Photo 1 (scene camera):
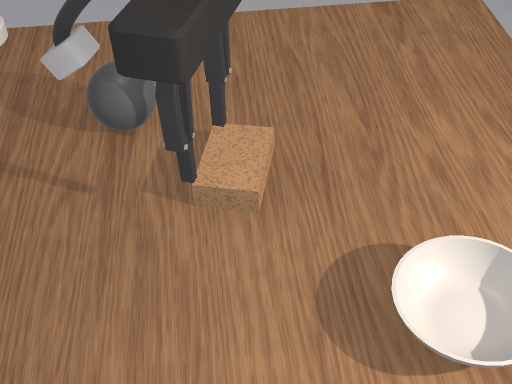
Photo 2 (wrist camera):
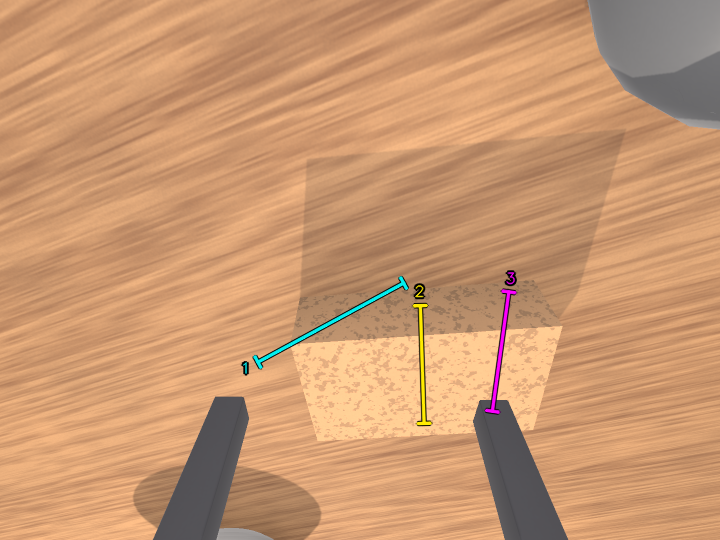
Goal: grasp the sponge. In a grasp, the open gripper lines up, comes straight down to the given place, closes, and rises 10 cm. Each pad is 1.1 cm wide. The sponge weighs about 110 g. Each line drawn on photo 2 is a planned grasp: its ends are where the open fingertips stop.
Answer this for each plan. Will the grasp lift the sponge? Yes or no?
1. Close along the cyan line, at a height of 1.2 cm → No
